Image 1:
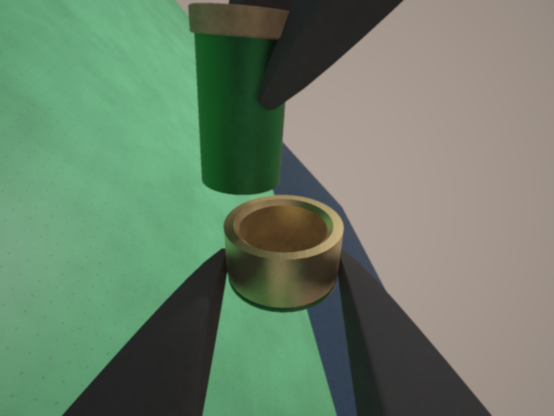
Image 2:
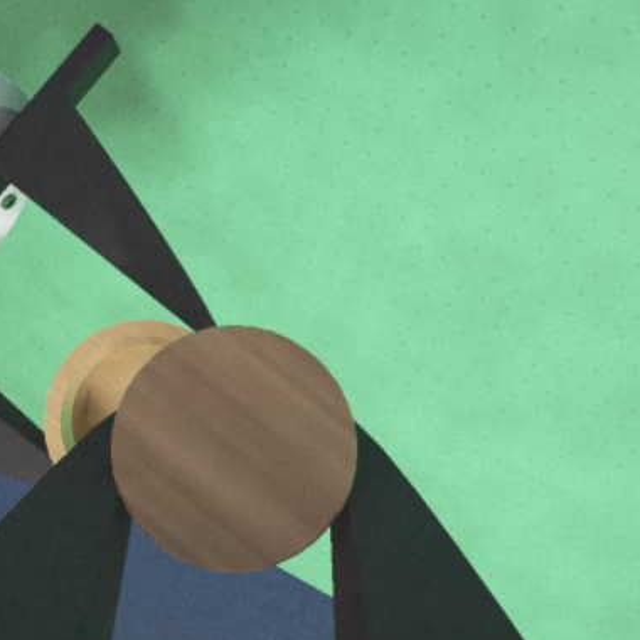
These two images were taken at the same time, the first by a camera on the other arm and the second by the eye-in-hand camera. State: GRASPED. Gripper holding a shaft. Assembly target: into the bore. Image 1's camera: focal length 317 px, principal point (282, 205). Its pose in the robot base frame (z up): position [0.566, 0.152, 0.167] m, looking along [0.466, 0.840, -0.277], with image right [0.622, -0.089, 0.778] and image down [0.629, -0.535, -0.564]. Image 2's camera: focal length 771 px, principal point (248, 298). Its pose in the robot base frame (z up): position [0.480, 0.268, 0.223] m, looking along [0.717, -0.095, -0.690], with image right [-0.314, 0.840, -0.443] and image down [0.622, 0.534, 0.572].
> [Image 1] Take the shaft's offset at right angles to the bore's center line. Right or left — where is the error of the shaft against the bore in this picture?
Left
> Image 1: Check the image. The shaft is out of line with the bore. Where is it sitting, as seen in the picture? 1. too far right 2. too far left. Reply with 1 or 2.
2
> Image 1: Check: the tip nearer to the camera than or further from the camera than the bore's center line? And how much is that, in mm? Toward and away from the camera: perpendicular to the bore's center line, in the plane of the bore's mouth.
15.1 mm further
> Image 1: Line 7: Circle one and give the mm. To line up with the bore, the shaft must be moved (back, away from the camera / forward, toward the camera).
Forward, toward the camera, 15.1 mm
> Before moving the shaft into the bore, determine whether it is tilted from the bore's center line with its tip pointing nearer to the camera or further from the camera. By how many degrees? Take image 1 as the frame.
1.1° nearer
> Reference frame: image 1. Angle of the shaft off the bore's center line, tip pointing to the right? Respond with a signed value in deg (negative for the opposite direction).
-3.4
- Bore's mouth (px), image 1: (283, 222)
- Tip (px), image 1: (241, 178)
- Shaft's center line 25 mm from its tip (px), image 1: (242, 112)
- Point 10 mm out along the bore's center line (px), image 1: (283, 197)
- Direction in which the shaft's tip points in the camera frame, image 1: [-0.07, 0.88, 0.46]
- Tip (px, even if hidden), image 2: (241, 401)
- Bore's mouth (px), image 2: (143, 419)
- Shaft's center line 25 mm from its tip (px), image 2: (238, 418)
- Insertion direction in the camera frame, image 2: [-0.01, 0.08, 1.00]
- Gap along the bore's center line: 11.0 mm
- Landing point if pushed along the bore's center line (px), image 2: (241, 399)
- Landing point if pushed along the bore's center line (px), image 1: (242, 203)
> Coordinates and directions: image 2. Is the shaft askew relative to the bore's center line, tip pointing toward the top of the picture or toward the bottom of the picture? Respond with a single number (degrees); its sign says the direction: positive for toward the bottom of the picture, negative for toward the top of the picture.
-3.4
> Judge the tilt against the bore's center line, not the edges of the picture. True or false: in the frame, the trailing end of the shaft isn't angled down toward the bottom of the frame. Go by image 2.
False
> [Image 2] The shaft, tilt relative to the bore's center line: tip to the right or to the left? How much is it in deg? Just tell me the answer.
1.0° right
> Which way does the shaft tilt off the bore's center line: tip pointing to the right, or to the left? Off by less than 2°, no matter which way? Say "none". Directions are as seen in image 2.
none
